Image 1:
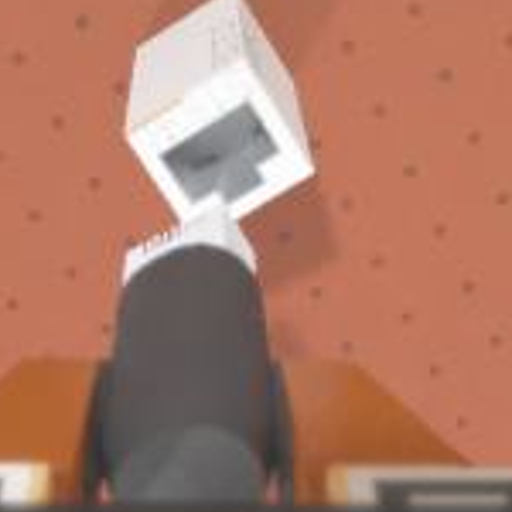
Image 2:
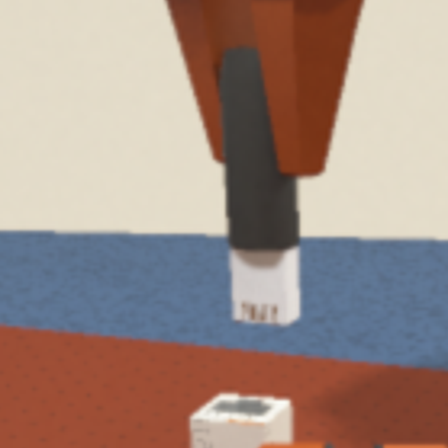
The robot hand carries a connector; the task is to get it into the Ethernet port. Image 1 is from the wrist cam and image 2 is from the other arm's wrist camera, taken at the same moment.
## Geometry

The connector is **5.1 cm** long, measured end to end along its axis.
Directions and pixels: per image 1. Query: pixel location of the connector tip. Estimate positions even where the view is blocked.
[190, 252]
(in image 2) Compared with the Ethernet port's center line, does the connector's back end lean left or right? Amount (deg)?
0 degrees
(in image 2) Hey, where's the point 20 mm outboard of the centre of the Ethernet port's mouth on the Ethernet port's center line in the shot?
[236, 314]
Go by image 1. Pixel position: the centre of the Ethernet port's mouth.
[220, 153]
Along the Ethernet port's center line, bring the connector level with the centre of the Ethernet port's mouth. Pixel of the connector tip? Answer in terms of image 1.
[190, 196]
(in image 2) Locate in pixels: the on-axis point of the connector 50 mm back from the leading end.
[256, 57]
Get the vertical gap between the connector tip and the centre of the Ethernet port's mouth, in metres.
0.0187 m
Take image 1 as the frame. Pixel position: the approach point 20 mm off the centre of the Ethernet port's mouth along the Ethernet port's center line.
[223, 209]
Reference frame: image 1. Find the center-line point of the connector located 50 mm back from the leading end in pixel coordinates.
[189, 482]
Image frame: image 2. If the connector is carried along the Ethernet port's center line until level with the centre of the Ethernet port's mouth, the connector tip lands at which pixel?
[270, 406]
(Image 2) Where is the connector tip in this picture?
[267, 319]
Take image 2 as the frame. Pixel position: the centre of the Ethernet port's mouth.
[241, 408]
